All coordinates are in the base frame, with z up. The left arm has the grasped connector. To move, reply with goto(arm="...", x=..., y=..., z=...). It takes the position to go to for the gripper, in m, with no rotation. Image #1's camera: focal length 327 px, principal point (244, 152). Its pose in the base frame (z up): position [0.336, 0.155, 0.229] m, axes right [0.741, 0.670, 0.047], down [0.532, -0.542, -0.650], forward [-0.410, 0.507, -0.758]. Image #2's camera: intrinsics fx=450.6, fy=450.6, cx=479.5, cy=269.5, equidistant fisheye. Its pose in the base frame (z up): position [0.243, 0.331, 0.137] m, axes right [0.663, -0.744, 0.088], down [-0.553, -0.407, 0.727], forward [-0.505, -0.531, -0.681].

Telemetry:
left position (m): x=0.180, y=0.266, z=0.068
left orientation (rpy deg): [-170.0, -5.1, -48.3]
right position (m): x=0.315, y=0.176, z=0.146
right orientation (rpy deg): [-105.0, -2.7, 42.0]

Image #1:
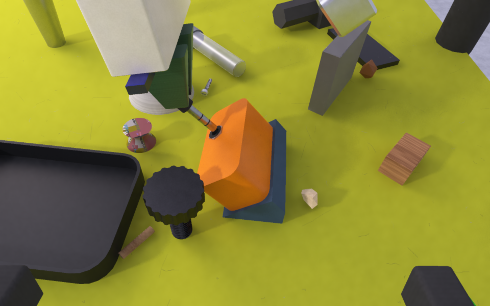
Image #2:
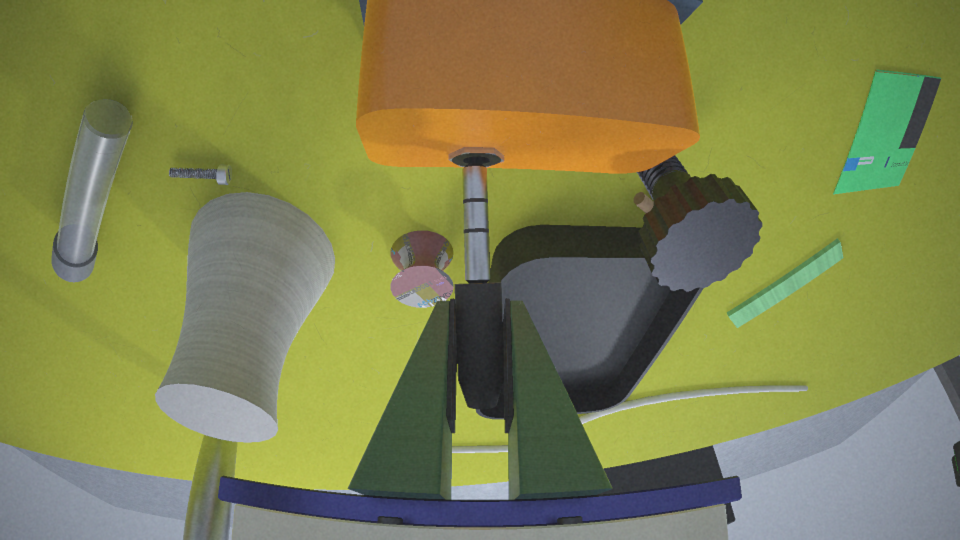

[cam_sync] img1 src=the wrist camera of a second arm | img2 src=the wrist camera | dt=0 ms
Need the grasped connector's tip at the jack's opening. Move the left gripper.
goto(arm="left", x=0.181, y=0.265, z=0.066)
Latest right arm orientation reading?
[-105.0, -2.7, 42.0]
